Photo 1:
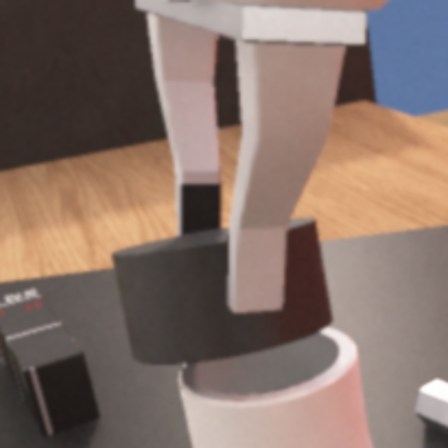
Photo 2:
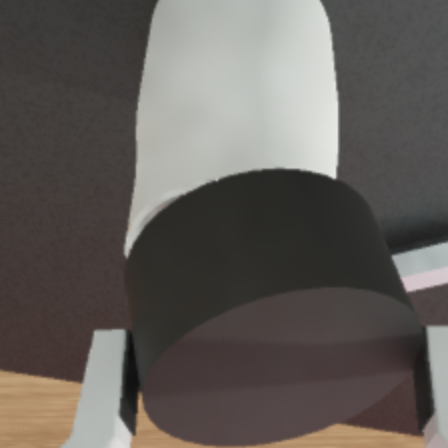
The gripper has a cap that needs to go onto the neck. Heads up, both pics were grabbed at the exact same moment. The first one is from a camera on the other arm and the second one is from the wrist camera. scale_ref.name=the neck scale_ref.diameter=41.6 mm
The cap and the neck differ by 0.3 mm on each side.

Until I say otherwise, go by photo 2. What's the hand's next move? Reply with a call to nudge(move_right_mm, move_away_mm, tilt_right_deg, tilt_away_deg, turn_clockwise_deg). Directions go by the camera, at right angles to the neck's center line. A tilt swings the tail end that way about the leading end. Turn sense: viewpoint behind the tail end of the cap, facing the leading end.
nudge(-3.8, 6.1, -13, -2, 0)
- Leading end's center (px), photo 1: (234, 337)
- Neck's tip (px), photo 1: (267, 359)
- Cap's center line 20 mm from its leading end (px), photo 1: (218, 252)
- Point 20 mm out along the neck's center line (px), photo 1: (253, 279)
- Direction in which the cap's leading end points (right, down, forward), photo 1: [0.16, 0.97, 0.16]
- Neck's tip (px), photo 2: (234, 266)
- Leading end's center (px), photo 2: (254, 267)
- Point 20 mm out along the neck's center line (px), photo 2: (231, 351)
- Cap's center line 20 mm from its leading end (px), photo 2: (280, 359)
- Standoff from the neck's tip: 5.8 mm
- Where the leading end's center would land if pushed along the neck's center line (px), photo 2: (254, 244)
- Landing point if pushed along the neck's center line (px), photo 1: (238, 359)
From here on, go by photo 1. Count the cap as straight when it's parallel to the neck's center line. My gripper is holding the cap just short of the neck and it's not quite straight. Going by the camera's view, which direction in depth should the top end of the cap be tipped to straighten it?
Toward the camera
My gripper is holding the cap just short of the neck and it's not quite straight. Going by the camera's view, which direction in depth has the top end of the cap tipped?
Away from the camera
